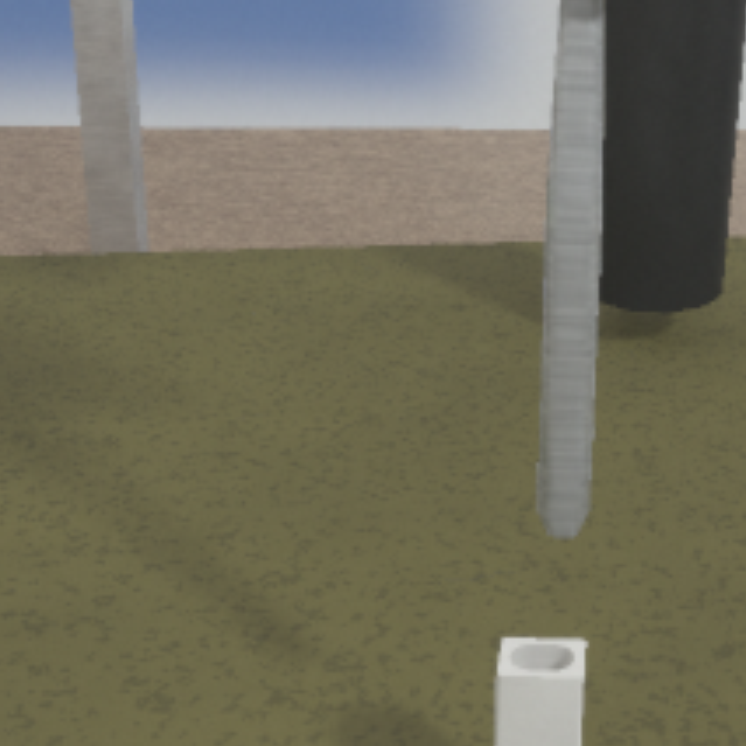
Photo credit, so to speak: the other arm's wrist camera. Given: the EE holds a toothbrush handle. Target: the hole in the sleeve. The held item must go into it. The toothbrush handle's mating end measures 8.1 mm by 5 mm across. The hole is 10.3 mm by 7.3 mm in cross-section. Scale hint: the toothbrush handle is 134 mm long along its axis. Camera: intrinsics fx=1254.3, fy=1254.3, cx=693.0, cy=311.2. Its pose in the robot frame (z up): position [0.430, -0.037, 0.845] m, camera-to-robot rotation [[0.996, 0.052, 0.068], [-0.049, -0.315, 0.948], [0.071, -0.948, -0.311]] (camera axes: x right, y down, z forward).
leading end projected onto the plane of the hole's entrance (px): [557, 657]
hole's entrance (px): [542, 657]
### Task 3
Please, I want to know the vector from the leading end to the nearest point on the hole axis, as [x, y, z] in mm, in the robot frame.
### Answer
[-2.4, -0.1, 0.0]
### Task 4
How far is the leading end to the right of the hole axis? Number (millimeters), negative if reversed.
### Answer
2
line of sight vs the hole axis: 56°
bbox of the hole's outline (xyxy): [510, 644, 574, 670]
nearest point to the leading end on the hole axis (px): [547, 532]
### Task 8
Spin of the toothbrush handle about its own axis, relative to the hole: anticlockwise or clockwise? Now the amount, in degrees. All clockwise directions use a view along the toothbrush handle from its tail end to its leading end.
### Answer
Hard to tell from this view: probably between 14° clockwise and 14° anticlockwise. I'd look again from closer, or from another side.
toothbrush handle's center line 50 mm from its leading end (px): [573, 219]
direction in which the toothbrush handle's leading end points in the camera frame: [-0.06, 0.95, 0.30]
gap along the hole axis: 22 mm
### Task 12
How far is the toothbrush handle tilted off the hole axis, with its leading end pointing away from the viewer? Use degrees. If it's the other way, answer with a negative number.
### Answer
-1
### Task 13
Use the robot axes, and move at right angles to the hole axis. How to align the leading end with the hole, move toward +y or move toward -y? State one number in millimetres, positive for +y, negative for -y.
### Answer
0
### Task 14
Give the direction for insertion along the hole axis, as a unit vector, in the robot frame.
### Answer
[0.00, 0.00, -1.00]
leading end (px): [562, 532]
